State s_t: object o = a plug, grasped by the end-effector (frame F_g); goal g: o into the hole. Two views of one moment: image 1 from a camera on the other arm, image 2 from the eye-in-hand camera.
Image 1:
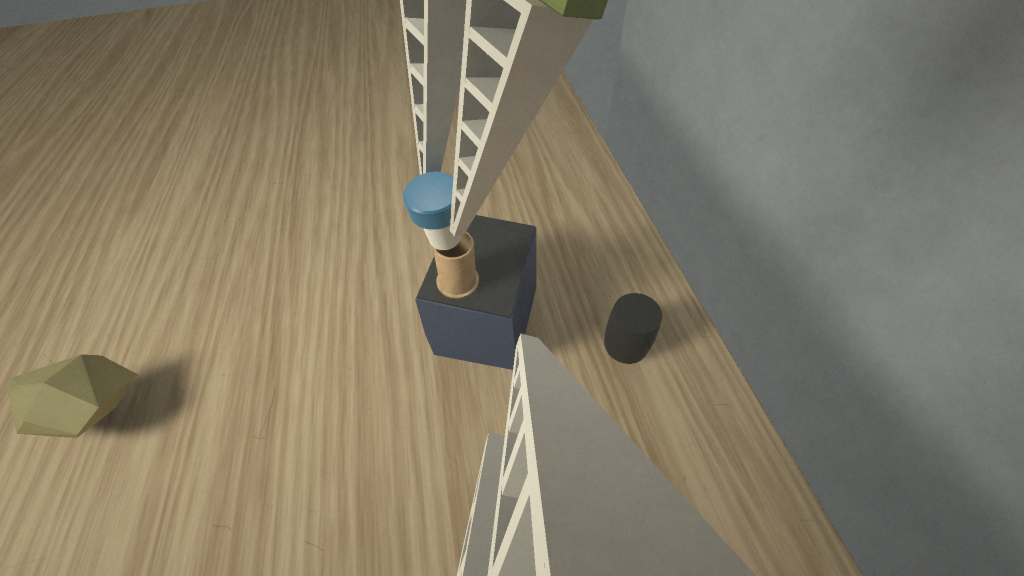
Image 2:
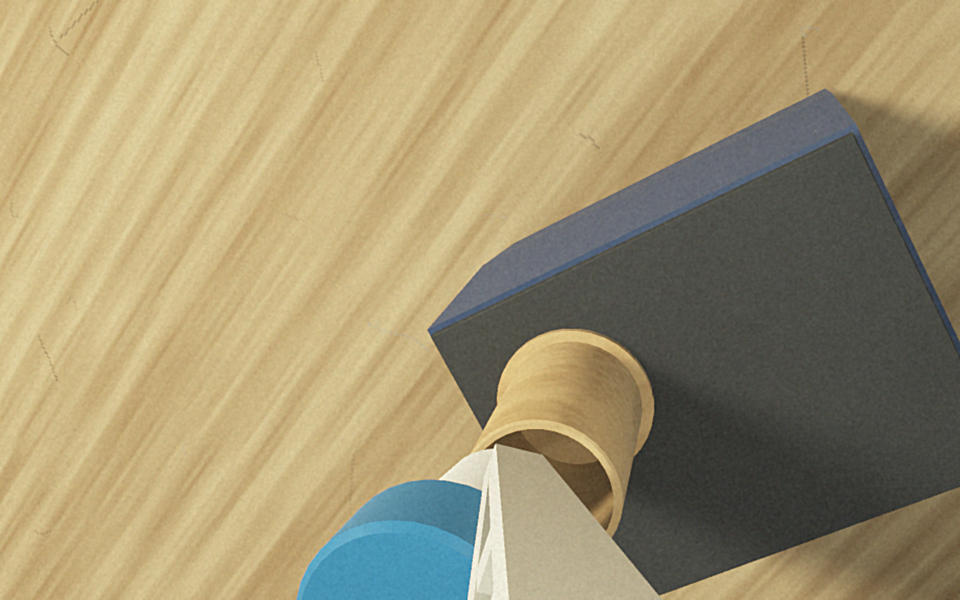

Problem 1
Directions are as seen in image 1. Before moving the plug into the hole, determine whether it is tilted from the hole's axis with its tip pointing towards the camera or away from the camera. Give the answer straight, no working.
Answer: Away

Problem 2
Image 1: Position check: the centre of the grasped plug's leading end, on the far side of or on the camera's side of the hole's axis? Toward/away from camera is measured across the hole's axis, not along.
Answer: Camera's side

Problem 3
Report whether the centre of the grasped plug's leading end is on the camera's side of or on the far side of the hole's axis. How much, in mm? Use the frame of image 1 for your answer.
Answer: 1.6 mm to the camera's side

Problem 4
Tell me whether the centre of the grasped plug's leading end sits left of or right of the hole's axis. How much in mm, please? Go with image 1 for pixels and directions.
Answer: 4.2 mm left

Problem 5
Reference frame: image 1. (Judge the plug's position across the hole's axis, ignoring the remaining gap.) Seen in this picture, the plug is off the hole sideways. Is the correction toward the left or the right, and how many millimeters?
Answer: Toward the right, 4.2 mm

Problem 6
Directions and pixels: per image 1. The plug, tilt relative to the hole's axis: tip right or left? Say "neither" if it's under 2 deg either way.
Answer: Right

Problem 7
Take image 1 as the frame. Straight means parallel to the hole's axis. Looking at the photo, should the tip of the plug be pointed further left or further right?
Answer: It should be pointed further left.

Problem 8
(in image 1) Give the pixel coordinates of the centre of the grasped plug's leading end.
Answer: (445, 237)

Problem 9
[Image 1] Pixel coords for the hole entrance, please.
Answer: (453, 243)

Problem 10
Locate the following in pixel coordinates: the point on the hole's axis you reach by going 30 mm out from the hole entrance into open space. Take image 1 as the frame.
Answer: (448, 206)

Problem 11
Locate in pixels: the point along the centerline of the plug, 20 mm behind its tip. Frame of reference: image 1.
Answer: (438, 214)

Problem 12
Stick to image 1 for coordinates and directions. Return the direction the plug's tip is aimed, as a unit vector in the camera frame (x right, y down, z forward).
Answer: [0.05, 0.54, 0.84]

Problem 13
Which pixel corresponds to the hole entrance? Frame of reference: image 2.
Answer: (540, 496)

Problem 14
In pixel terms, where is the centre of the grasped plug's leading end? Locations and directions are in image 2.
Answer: (502, 509)

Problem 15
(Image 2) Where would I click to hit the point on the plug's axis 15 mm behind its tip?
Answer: (470, 556)

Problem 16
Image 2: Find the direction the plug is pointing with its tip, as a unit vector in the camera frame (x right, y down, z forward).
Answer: [0.30, -0.24, 0.92]

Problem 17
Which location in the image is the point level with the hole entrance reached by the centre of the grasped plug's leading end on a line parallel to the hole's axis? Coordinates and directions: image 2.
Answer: (512, 486)

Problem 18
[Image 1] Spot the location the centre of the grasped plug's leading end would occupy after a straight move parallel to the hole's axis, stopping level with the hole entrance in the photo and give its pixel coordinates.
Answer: (446, 246)

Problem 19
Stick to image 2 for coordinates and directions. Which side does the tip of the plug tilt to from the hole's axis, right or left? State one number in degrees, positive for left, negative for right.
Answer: -5
